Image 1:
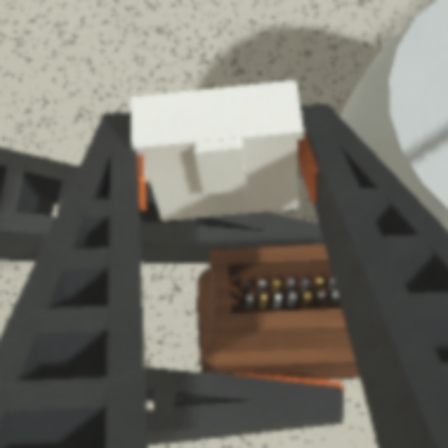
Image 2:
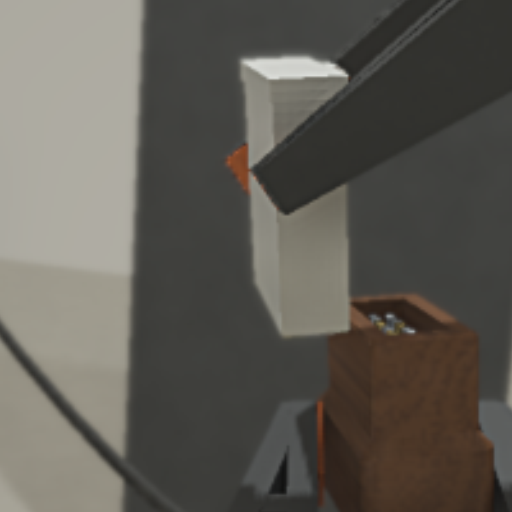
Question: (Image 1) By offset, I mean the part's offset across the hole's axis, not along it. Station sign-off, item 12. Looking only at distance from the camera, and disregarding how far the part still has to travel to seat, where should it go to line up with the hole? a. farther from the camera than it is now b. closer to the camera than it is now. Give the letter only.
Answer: b
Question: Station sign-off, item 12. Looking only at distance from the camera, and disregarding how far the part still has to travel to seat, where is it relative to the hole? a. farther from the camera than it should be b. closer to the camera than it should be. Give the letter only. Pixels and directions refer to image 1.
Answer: a
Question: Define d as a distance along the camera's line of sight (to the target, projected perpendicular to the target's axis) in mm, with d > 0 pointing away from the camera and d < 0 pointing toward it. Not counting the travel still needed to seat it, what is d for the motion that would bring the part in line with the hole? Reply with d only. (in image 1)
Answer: -9.4
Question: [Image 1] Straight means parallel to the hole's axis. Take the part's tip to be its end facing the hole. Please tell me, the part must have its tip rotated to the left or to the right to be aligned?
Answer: To the left.
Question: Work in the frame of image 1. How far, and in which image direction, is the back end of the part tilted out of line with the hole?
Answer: 6.3° to the left
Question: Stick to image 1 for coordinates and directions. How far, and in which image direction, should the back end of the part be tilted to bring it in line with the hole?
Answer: 6.3° to the right
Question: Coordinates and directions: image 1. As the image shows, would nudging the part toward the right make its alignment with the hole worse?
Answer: No
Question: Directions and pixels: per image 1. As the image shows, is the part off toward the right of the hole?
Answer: No
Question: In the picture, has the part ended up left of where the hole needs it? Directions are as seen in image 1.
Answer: Yes
